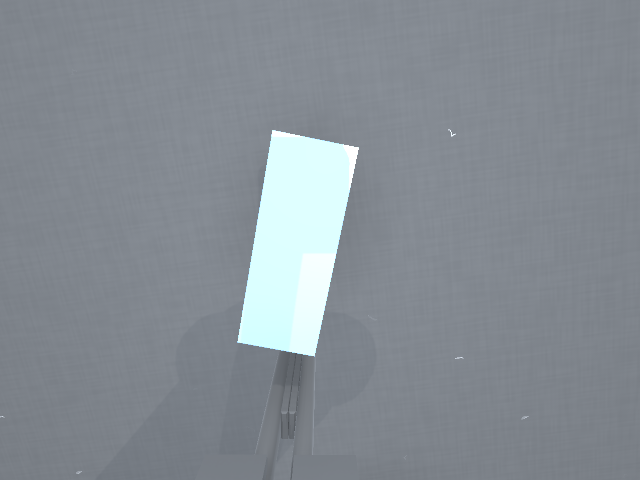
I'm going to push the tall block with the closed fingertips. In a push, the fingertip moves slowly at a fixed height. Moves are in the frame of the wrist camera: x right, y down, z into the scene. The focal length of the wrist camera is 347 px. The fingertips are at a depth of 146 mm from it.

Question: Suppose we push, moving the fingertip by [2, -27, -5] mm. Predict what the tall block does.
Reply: It slides along with almost no turn.
